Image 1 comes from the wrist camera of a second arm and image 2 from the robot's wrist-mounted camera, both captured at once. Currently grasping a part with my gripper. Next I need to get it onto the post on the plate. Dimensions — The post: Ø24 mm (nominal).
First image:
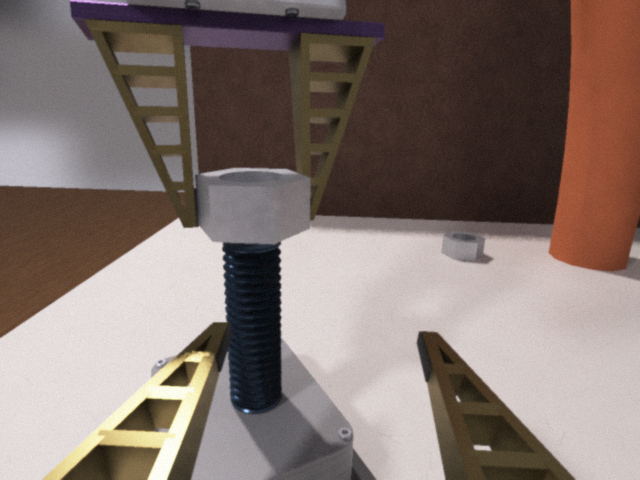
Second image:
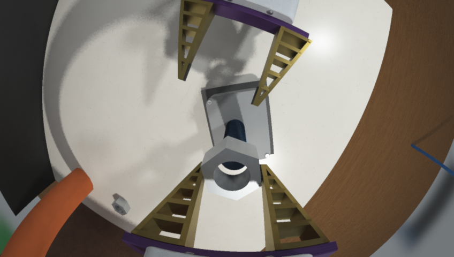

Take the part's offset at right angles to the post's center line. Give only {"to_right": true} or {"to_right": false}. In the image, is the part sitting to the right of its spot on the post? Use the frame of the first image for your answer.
{"to_right": true}
